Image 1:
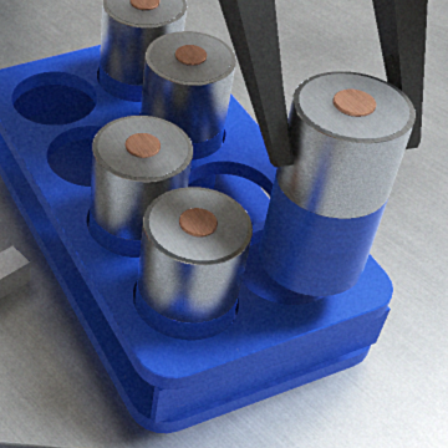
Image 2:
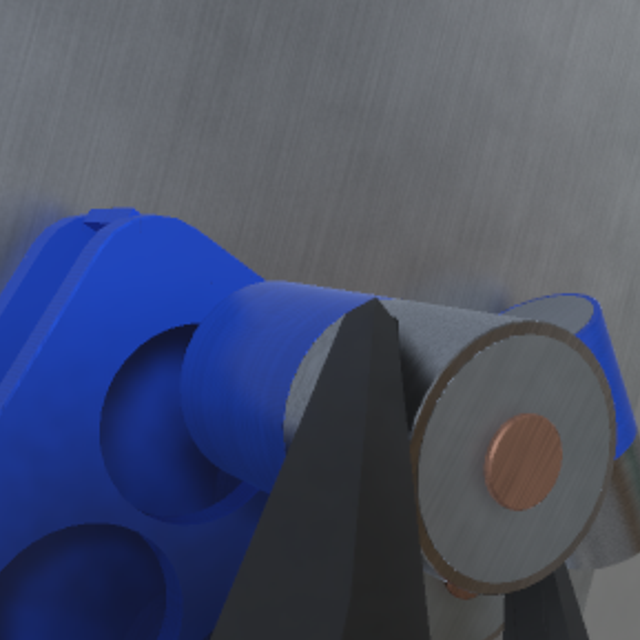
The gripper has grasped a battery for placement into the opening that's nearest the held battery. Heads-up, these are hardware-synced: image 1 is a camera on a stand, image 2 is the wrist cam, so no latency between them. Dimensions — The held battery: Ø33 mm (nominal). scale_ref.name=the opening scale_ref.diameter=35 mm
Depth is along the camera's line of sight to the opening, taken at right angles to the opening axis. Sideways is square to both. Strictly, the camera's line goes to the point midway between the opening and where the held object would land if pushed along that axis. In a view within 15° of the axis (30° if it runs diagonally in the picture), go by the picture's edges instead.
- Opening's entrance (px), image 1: (284, 265)
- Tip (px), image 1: (310, 258)
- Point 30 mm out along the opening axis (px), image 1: (302, 202)
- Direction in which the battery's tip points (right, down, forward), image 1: [0.00, 0.70, 0.71]
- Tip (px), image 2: (273, 382)
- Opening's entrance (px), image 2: (198, 425)
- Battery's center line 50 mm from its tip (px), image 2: (462, 442)
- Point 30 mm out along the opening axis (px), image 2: (288, 457)
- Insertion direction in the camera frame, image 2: [-0.61, -0.15, 0.77]
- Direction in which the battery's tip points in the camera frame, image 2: [-0.59, -0.18, 0.79]
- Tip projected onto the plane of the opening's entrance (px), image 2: (231, 371)
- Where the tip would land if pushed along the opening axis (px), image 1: (301, 288)
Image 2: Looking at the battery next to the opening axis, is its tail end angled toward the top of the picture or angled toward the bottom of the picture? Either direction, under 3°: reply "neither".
neither
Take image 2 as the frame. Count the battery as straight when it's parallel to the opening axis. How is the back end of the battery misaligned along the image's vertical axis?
Tilted down
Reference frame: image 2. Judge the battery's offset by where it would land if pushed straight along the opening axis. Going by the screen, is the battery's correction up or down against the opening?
The correction is down on the screen.
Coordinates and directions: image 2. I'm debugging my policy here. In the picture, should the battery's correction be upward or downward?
Downward
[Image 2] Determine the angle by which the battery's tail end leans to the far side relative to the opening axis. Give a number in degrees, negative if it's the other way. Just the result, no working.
-1
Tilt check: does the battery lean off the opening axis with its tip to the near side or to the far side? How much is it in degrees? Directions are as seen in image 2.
Far side, 1°
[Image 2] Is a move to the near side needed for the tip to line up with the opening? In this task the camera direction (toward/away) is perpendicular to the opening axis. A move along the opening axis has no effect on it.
Yes
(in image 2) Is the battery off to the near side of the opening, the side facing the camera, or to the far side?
far
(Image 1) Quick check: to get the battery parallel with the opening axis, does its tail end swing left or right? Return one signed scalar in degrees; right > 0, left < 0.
1
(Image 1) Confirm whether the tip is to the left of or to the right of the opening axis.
Right
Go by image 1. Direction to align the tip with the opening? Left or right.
Left
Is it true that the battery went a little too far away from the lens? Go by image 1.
No
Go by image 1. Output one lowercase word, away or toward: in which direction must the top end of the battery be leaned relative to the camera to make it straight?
toward
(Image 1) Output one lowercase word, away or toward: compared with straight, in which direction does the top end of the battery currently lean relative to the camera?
away
